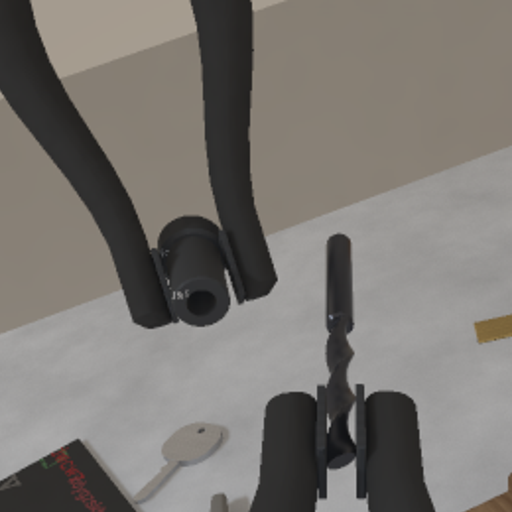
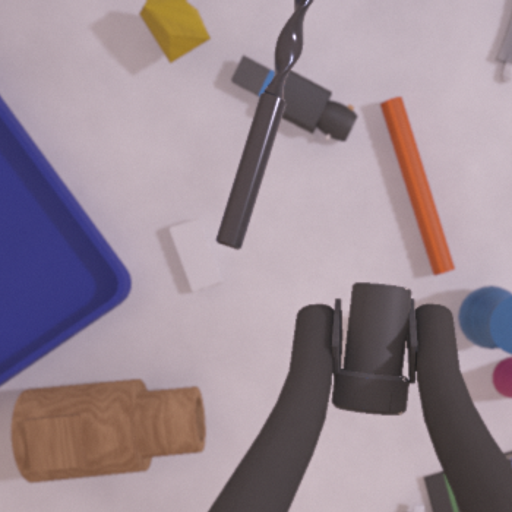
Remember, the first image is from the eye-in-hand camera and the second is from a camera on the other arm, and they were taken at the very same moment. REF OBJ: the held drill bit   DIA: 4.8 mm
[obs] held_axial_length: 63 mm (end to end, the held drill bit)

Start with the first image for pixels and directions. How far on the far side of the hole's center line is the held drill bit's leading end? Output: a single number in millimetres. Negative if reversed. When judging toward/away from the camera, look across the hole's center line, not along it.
-6.6
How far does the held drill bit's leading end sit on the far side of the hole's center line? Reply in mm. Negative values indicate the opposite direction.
-6.6
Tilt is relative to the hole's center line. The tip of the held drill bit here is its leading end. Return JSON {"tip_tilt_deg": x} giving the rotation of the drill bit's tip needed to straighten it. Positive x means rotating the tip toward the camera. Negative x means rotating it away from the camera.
{"tip_tilt_deg": 2}
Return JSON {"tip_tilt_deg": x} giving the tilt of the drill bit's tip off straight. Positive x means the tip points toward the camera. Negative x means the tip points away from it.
{"tip_tilt_deg": -2}
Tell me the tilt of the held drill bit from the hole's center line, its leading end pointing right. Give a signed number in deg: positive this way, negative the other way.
11
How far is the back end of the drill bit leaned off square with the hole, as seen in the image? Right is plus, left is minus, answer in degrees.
-11°
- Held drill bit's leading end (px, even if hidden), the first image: (338, 243)
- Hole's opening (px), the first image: (201, 303)
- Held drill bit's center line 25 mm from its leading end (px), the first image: (339, 315)
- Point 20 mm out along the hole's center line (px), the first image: (211, 361)
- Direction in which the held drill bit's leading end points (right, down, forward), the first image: [-0.01, -0.66, 0.75]
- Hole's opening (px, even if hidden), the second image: (382, 286)
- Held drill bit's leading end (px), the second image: (227, 246)
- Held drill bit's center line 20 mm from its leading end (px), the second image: (260, 140)
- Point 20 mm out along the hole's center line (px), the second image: (393, 182)
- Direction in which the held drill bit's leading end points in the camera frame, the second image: [-0.30, 0.95, 0.02]
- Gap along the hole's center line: 3.3 mm
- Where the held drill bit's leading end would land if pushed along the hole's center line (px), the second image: (225, 265)
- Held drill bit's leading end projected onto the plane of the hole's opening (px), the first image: (335, 235)
